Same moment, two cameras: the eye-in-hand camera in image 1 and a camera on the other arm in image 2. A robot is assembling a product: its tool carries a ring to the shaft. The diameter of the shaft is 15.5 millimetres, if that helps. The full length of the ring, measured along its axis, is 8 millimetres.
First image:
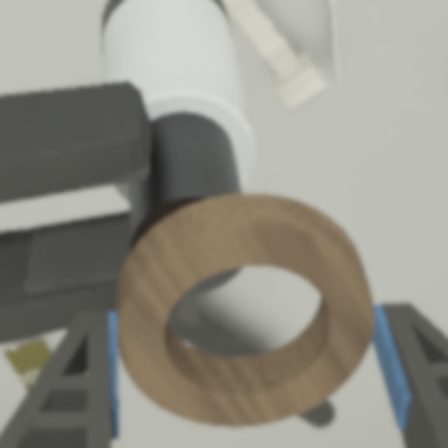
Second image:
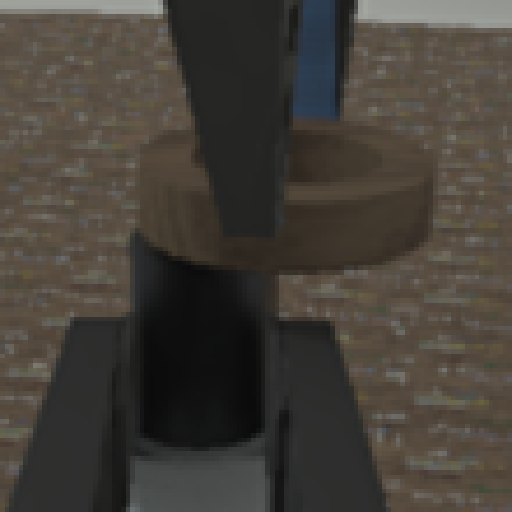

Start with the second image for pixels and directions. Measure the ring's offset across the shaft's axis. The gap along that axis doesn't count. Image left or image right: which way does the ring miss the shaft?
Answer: Image right

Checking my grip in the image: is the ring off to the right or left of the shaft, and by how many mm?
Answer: Right, 9.4 mm

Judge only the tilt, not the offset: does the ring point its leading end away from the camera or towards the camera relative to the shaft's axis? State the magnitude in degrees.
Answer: 0 degrees

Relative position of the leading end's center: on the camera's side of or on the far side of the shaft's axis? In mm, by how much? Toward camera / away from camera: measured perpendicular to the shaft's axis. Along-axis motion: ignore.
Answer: far side, 5.0 mm

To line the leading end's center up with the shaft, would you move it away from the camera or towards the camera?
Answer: towards
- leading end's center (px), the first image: (241, 296)
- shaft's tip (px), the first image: (191, 247)
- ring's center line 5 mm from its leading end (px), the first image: (245, 319)
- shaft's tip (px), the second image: (200, 238)
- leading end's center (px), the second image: (285, 222)
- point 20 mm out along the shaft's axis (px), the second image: (199, 58)
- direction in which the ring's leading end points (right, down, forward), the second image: [0.00, 0.92, 0.39]
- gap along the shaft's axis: 0.1 mm
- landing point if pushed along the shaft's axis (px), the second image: (285, 223)
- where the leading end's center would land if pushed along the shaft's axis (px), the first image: (241, 295)
